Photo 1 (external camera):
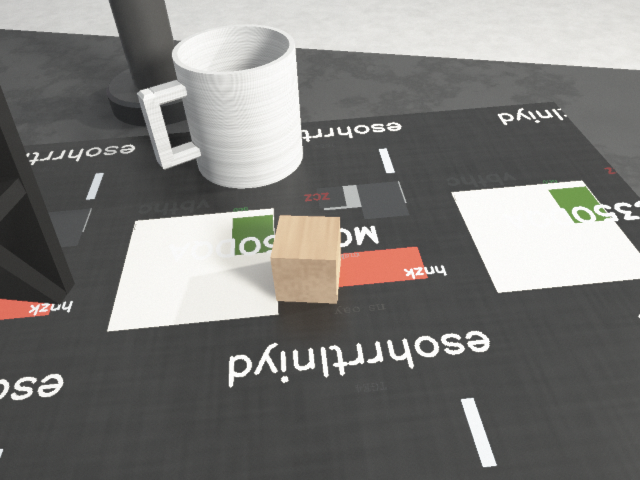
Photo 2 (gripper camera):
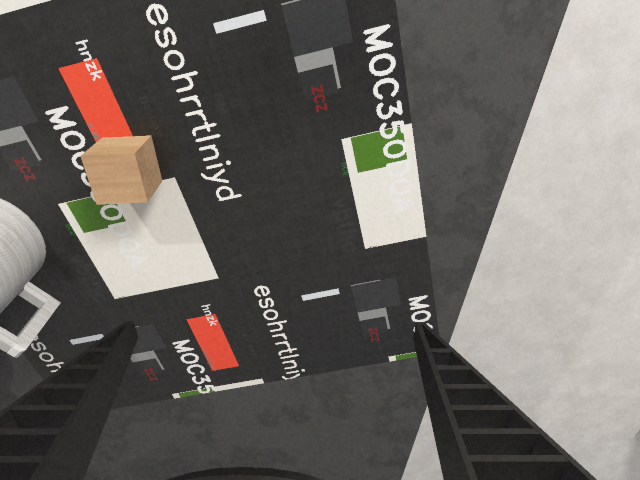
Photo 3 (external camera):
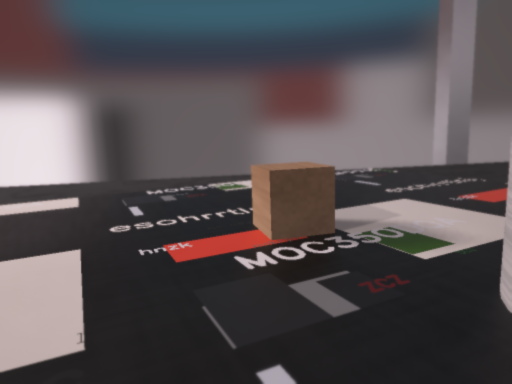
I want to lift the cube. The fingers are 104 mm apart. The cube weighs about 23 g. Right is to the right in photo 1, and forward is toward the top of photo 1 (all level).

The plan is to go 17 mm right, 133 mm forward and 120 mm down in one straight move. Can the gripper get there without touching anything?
Yes
